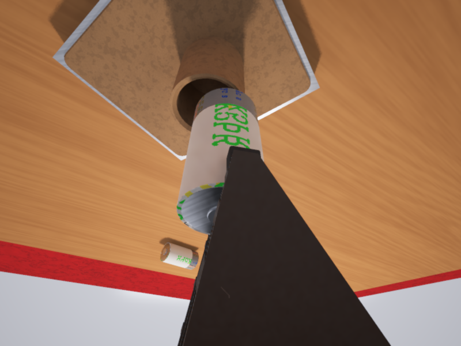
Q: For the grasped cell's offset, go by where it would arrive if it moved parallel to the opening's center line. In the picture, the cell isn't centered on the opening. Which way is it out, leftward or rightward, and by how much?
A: Rightward, 9.9 mm

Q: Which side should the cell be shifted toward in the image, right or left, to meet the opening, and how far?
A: Left, 9.9 mm

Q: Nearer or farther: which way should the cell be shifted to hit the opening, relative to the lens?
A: Nearer

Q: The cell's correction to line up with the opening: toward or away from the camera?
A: Toward

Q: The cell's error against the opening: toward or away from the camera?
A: Away

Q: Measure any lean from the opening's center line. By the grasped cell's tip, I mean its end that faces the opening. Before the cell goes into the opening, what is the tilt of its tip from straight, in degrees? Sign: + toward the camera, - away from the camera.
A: -4°
